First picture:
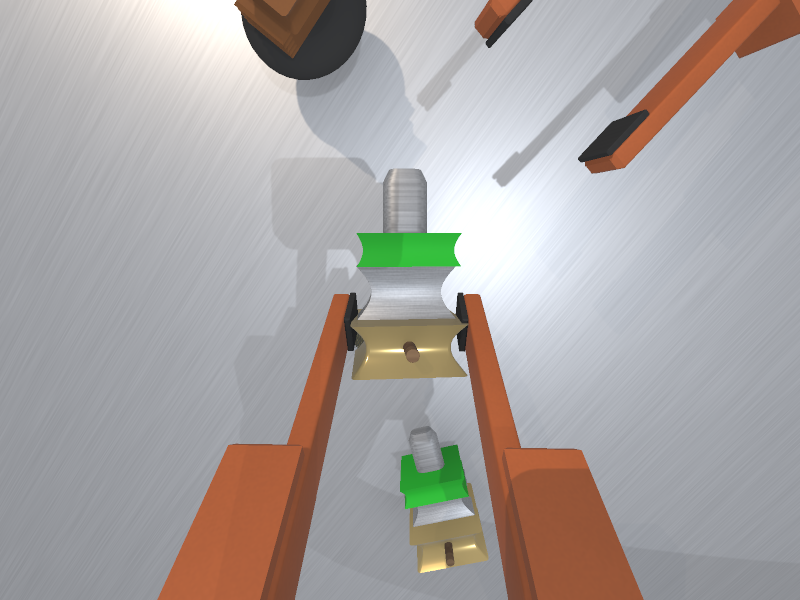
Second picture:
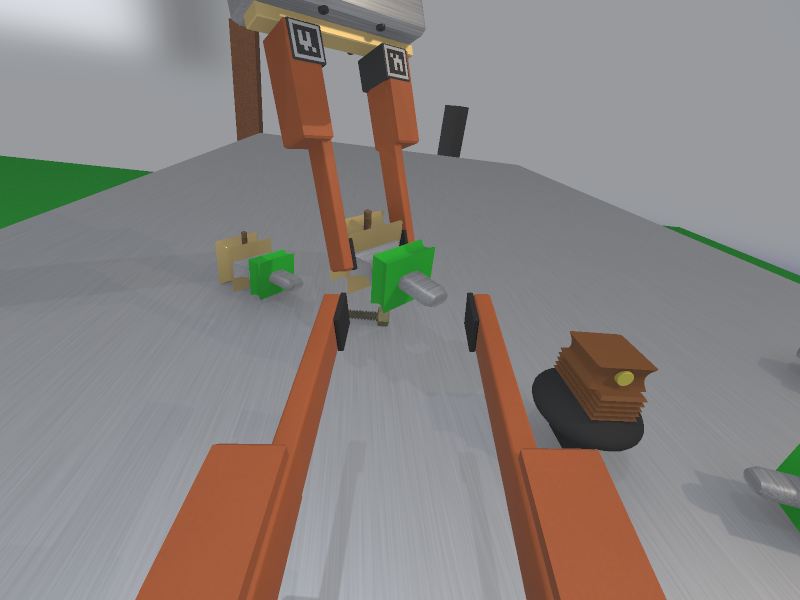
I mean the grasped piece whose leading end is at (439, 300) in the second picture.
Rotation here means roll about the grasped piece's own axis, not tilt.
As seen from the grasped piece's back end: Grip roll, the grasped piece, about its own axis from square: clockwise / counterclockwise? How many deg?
Clockwise, 7°
